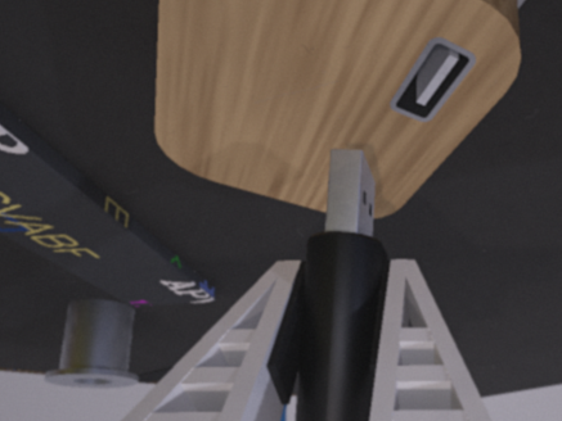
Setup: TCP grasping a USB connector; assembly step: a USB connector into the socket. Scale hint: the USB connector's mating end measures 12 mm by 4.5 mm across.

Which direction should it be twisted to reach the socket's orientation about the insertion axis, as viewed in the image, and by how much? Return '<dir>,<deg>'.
clockwise,30

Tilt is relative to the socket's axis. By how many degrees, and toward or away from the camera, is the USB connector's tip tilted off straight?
13 degrees, toward the camera.

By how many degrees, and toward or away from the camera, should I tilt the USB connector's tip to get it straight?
13 degrees, away from the camera.

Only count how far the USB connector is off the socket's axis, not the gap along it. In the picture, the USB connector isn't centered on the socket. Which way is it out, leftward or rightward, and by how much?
Leftward, 10 mm

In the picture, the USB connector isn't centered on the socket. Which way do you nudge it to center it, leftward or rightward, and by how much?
Rightward, 10 mm

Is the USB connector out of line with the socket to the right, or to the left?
left

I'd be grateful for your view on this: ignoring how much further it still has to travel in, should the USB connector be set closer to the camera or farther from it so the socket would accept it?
closer

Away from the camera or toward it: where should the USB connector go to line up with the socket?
Toward it
